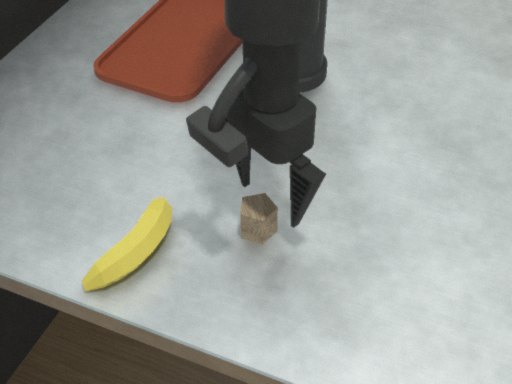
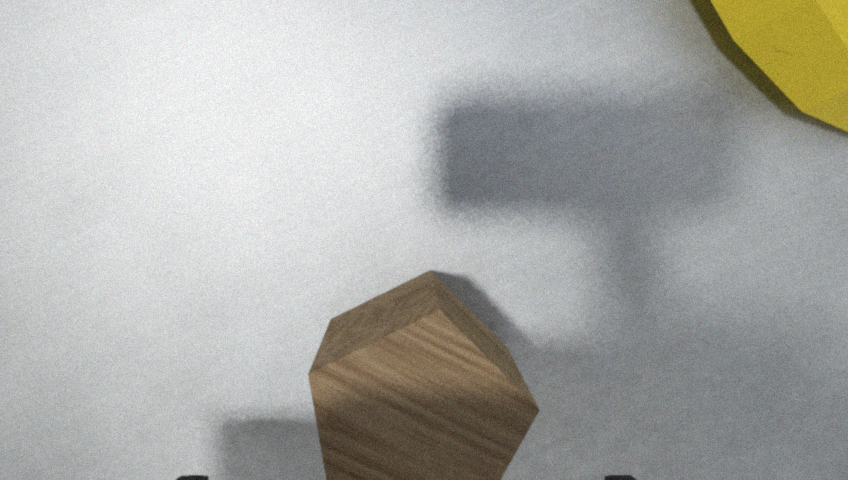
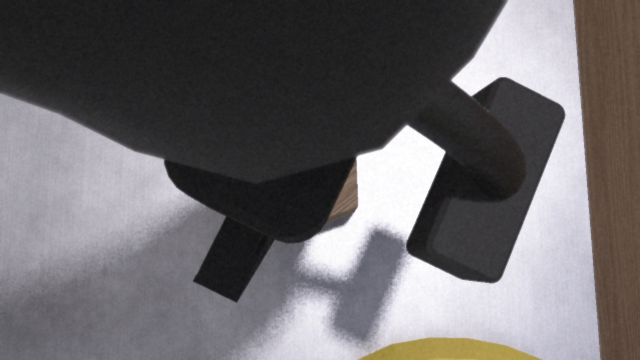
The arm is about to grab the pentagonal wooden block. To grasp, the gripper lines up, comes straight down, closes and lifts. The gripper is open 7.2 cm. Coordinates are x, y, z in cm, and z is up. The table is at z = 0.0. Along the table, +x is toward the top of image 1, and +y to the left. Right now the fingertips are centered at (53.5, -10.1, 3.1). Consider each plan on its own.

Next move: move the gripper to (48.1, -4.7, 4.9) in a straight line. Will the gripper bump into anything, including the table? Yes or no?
No

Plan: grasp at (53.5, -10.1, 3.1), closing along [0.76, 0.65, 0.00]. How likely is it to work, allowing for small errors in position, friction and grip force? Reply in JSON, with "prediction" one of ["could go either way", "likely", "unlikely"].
{"prediction": "likely"}

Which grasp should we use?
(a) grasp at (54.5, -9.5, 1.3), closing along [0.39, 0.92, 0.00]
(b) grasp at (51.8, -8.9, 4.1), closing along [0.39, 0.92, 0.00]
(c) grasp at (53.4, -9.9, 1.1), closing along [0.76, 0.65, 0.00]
(c)

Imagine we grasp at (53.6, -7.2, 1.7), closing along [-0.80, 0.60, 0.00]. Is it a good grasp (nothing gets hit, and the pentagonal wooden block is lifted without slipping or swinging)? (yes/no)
no

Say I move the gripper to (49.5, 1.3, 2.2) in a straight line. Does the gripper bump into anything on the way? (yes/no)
yes

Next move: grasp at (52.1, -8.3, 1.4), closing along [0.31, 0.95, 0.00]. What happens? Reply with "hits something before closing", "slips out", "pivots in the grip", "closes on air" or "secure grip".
secure grip

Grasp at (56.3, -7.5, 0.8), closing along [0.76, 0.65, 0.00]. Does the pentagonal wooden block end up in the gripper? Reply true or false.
false

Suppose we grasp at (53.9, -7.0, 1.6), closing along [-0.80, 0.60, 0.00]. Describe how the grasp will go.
A finger catches its edge, and pushes it aside.

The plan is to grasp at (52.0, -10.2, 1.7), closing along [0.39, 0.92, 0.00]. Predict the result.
It's held firmly, and lifts cleanly.

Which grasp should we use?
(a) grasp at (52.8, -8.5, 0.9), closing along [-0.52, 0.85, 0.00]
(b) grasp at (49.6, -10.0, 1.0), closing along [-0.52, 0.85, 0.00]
(a)
